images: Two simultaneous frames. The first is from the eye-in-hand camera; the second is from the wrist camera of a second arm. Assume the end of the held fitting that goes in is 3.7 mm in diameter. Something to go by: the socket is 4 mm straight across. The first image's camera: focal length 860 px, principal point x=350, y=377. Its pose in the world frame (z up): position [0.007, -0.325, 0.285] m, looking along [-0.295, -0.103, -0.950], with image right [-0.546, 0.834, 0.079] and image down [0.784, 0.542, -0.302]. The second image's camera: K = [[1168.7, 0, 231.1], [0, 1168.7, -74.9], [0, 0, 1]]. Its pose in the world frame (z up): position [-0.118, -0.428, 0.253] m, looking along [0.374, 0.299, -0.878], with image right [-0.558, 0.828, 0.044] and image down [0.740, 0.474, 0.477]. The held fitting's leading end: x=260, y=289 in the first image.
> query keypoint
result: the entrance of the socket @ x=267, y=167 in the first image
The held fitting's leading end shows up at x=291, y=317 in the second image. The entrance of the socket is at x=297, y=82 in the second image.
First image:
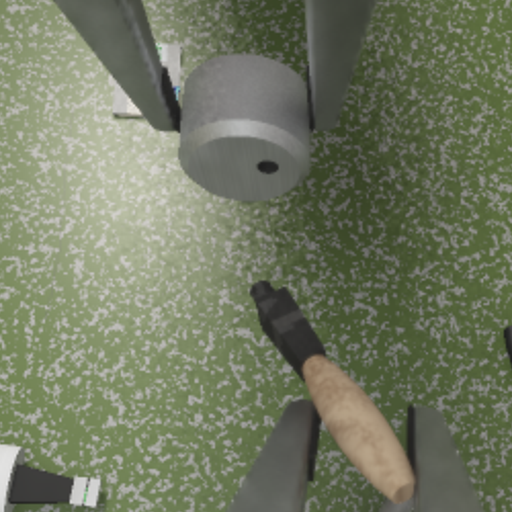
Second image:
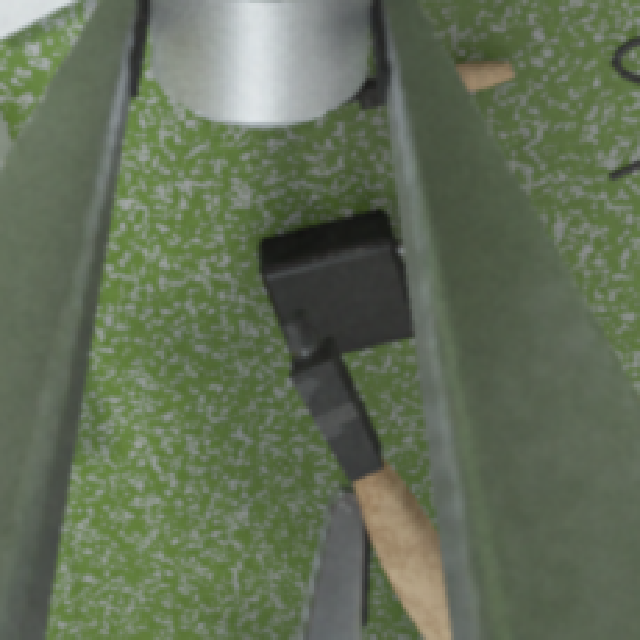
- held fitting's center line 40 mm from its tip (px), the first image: x=382, y=461
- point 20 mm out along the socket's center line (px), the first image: x=264, y=264
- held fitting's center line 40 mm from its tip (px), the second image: x=444, y=617
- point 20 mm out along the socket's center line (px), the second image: x=292, y=225
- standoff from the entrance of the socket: 28 mm
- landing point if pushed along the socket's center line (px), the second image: x=299, y=114
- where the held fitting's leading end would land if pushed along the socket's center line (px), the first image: x=264, y=145
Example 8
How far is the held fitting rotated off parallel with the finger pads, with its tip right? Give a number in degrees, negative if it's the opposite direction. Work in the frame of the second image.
-31
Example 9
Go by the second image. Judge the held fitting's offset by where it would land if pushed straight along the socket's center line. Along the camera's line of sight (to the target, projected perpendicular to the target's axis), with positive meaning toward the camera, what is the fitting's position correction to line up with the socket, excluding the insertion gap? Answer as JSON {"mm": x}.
{"mm": -6}
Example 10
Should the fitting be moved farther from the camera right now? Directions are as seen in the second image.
Yes
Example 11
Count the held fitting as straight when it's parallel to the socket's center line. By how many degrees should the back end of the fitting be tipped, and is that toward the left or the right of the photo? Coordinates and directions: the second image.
29°, toward the left.
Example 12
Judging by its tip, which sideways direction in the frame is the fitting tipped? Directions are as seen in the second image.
Left
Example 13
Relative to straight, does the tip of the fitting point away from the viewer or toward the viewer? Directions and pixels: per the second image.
away
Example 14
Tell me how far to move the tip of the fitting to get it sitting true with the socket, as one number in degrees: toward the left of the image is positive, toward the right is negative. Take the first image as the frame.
-25°
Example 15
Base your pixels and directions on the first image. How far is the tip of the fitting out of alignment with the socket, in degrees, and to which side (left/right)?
25 degrees, left
